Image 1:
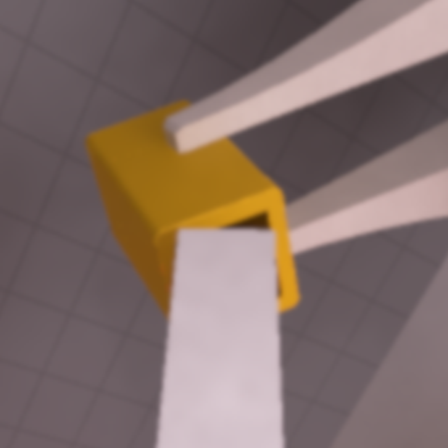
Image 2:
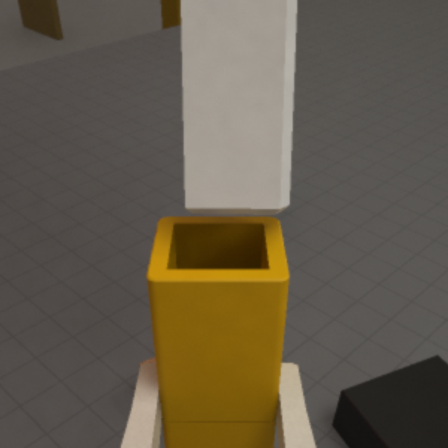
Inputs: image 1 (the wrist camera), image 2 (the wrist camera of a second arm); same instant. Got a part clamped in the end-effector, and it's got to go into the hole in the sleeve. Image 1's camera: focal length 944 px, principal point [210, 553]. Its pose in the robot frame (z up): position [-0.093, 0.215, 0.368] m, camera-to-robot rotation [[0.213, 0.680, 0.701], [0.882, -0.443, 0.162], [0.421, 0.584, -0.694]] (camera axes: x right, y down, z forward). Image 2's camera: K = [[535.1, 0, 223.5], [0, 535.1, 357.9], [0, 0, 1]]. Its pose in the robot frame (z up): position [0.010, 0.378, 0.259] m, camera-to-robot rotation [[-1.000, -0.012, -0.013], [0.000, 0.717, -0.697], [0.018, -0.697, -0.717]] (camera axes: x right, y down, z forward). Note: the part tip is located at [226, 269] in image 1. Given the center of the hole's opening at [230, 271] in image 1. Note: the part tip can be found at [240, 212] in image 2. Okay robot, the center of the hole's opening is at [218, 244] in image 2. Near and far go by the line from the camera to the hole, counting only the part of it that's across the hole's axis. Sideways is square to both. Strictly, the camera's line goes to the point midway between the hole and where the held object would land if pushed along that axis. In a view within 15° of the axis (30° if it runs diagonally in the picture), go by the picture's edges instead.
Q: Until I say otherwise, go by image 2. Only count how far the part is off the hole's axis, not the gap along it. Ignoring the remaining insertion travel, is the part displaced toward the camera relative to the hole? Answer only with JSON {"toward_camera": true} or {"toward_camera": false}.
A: {"toward_camera": false}
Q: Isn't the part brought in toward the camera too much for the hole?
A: No
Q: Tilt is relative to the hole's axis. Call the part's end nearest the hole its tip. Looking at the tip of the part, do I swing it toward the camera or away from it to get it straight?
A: Away
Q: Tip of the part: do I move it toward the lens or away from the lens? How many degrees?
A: Away from the lens, 21.4°
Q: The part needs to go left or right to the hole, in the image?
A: Left
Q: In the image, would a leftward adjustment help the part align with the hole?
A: Yes
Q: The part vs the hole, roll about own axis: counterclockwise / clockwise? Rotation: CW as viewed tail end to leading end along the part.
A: clockwise
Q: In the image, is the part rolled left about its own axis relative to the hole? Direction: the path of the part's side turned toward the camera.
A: yes
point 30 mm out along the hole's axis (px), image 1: [284, 338]
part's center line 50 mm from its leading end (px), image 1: [221, 422]
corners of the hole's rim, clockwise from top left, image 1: [174, 244], [267, 209], [282, 296], [196, 329]
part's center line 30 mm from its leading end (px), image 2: [242, 54]
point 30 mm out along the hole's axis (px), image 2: [217, 96]
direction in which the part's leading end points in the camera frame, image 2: [0.00, 0.95, 0.32]
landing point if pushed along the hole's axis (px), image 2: [239, 239]
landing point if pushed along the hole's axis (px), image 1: [215, 256]
